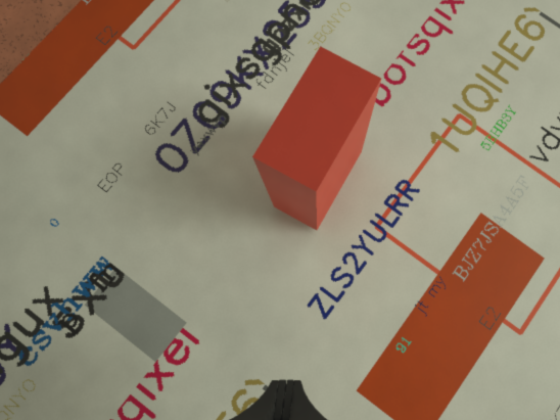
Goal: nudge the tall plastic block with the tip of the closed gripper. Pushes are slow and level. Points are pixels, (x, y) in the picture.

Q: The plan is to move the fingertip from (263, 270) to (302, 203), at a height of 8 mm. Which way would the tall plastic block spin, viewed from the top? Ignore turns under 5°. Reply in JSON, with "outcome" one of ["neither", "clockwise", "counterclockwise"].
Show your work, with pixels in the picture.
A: In the picture, it goes mostly up.
The center of mass is at (318, 153). Projected to the push's height, it's at (318, 175).
The push's line passes through the center of mass.
Pushing up, through the center of mass, slides it with almost no turn.
Answer: {"outcome": "neither"}
